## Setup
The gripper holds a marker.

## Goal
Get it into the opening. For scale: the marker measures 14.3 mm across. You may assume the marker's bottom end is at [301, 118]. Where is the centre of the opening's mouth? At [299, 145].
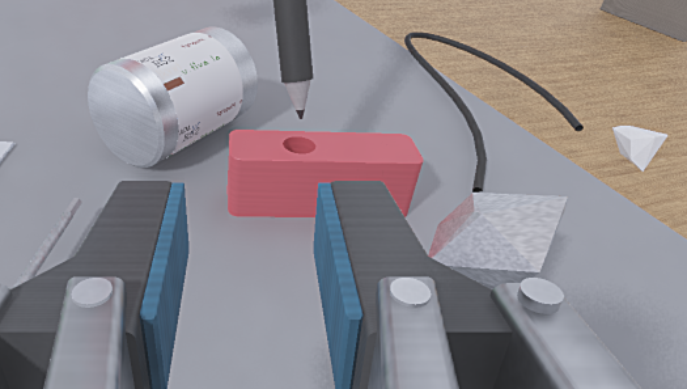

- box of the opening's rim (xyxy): [282, 136, 315, 153]
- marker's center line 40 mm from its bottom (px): [292, 27]
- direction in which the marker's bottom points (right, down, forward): [0.12, 0.95, 0.30]
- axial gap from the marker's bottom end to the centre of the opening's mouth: 8.5 mm
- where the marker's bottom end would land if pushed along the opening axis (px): [299, 134]

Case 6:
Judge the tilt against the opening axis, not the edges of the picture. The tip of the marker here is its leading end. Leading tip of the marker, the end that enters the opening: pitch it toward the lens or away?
Away

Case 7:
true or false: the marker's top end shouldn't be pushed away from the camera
true

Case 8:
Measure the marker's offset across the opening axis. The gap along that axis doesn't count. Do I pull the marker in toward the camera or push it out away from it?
Pull it in toward the camera, 9.0 mm.

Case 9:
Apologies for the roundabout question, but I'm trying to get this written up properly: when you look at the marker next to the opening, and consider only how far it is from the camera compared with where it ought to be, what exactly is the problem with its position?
It's too far from the camera

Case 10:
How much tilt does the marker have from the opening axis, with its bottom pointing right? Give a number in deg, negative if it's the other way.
13

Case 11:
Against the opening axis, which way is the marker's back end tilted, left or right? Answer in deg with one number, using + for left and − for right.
13
